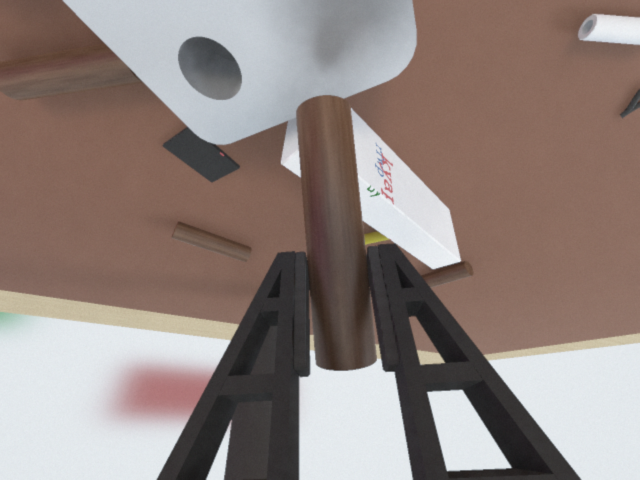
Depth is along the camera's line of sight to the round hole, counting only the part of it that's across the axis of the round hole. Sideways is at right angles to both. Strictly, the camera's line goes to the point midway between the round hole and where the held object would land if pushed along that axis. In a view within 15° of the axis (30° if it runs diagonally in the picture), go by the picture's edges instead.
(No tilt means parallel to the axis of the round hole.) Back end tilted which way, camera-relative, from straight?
Away from the camera.

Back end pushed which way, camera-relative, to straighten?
Toward the camera.

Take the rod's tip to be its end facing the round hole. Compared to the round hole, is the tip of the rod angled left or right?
Left.

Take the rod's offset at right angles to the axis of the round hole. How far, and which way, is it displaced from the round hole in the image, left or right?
29.7 mm right

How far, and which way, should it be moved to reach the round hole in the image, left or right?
29.7 mm left

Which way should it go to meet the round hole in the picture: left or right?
Left
